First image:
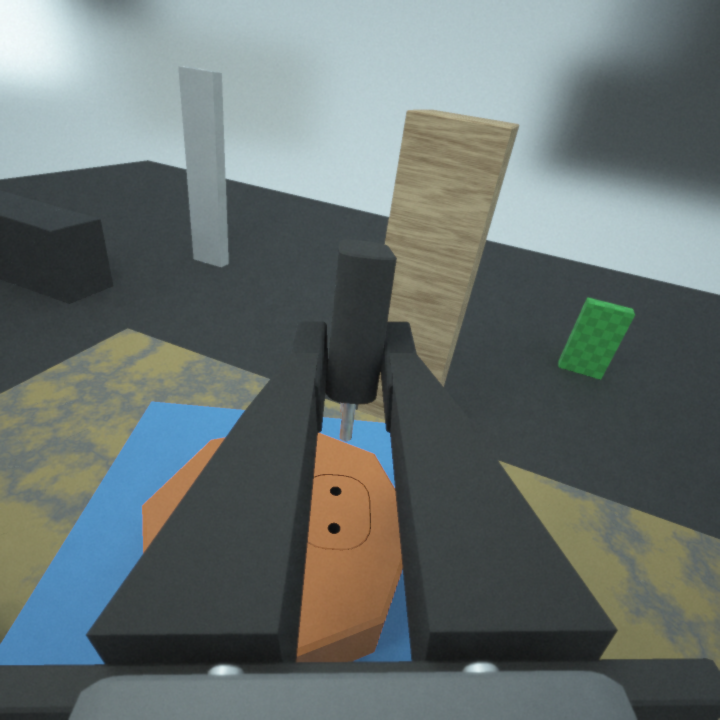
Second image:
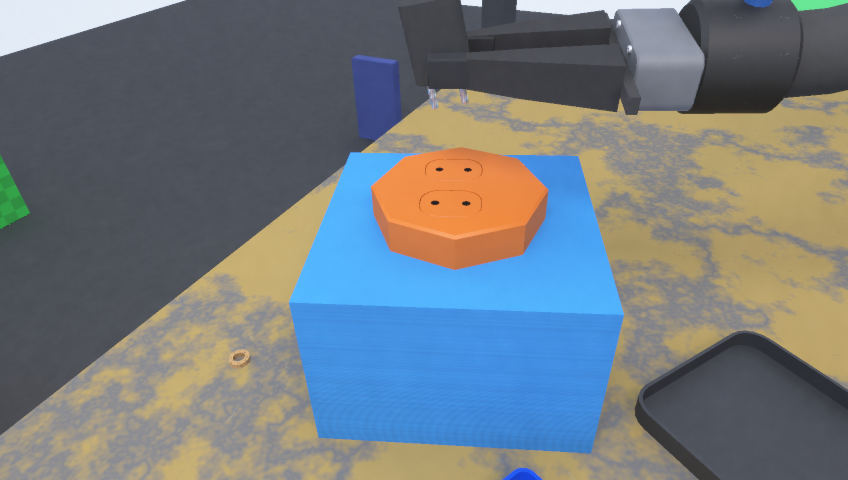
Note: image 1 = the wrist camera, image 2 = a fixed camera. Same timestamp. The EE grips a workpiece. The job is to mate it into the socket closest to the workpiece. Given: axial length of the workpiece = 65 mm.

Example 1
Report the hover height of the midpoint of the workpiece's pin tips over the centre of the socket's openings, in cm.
4.5 cm

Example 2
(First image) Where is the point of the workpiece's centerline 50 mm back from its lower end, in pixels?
[360, 294]

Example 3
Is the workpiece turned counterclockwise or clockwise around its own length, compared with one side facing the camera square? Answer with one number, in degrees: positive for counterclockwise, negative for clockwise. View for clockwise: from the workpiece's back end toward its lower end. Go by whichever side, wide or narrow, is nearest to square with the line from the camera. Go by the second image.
-7

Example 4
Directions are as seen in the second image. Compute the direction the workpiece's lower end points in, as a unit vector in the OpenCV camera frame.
[0.22, 0.80, 0.56]

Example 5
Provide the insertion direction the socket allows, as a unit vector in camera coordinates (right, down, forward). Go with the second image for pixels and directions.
[0.03, 0.81, 0.58]

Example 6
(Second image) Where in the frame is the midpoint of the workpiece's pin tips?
[450, 105]

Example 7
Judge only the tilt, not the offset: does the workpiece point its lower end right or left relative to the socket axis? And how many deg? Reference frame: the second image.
Right, 11°

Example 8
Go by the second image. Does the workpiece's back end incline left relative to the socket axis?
Yes

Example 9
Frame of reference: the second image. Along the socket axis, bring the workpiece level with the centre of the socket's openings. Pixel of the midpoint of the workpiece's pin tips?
[450, 170]

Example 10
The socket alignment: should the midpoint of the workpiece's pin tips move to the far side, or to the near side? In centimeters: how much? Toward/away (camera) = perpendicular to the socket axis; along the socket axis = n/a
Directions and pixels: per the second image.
Far side, 0.1 cm

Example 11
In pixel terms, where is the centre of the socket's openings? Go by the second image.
[453, 169]

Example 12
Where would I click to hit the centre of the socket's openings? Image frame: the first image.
[334, 508]

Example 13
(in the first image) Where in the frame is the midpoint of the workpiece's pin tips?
[345, 424]

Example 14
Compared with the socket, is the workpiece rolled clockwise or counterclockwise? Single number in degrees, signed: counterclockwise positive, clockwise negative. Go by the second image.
0

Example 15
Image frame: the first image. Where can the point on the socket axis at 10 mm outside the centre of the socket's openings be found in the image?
[337, 493]

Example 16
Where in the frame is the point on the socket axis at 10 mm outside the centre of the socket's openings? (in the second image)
[453, 156]

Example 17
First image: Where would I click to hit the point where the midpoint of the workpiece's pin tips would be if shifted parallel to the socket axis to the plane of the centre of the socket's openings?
[333, 504]

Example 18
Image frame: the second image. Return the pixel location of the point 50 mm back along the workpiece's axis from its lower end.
[433, 24]

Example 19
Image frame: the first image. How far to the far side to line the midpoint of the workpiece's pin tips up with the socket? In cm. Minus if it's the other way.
-0.2

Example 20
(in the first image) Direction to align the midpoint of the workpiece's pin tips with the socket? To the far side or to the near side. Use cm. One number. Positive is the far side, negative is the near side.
-0.2
